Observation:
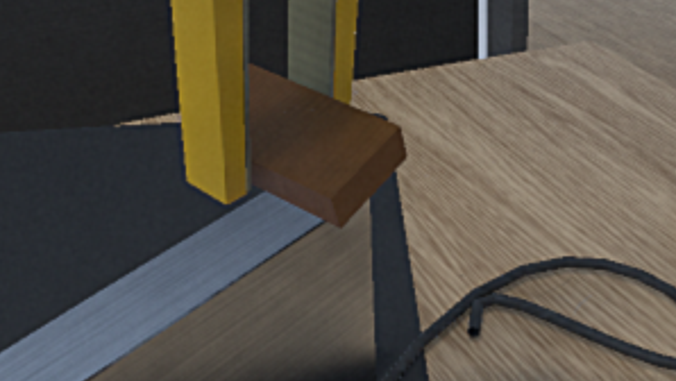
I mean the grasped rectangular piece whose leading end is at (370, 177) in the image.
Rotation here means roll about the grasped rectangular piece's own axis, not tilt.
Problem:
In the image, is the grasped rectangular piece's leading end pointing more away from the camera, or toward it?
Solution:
toward
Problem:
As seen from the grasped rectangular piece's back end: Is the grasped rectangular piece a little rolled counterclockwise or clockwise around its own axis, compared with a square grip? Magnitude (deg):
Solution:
clockwise, 18°
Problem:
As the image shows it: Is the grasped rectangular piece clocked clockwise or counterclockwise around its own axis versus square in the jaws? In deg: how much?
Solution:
counterclockwise, 18°
